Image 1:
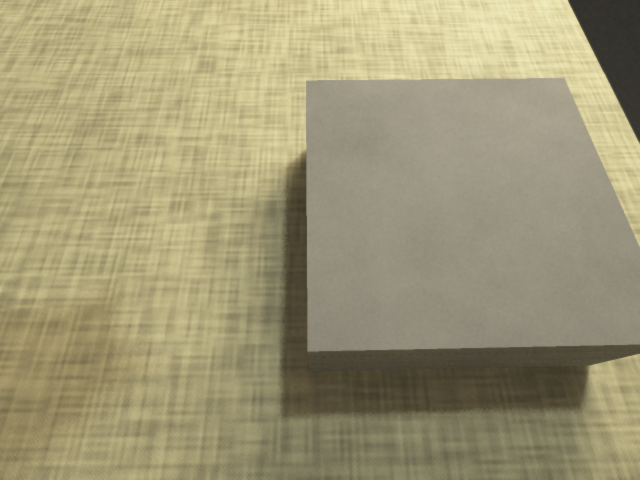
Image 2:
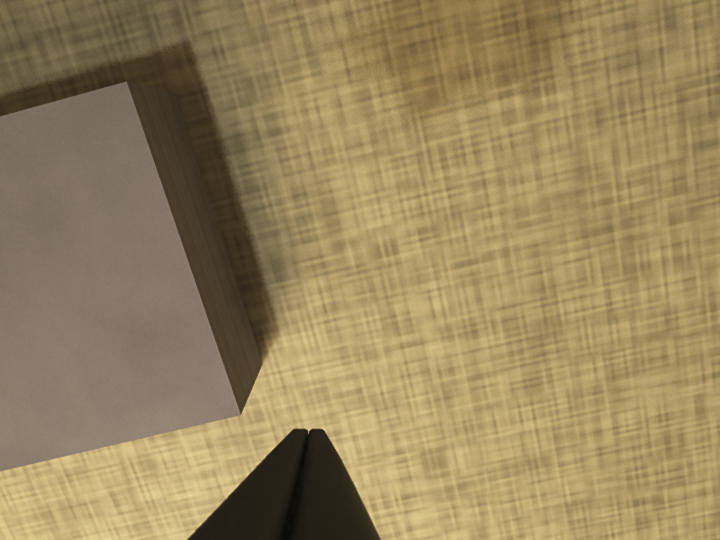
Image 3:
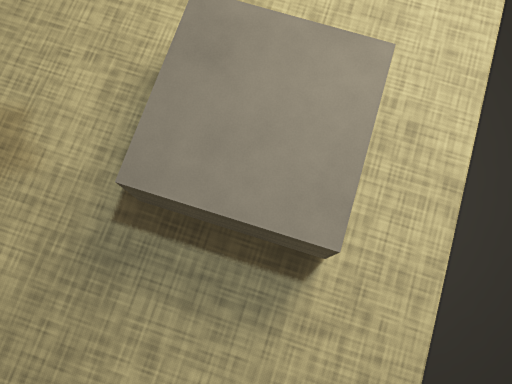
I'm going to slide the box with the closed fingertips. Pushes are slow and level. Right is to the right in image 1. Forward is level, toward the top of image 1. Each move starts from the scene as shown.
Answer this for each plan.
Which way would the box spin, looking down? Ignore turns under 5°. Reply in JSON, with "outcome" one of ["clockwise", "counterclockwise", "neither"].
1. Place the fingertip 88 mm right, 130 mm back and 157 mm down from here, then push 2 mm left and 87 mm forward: {"outcome": "clockwise"}
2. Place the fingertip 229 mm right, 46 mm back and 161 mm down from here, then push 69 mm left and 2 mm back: {"outcome": "clockwise"}
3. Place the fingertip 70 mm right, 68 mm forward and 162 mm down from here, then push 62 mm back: {"outcome": "counterclockwise"}
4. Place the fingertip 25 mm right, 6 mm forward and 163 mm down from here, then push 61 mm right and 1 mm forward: {"outcome": "clockwise"}
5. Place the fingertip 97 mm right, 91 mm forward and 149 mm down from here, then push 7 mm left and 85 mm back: {"outcome": "counterclockwise"}
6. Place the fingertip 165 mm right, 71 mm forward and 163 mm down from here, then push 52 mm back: {"outcome": "clockwise"}
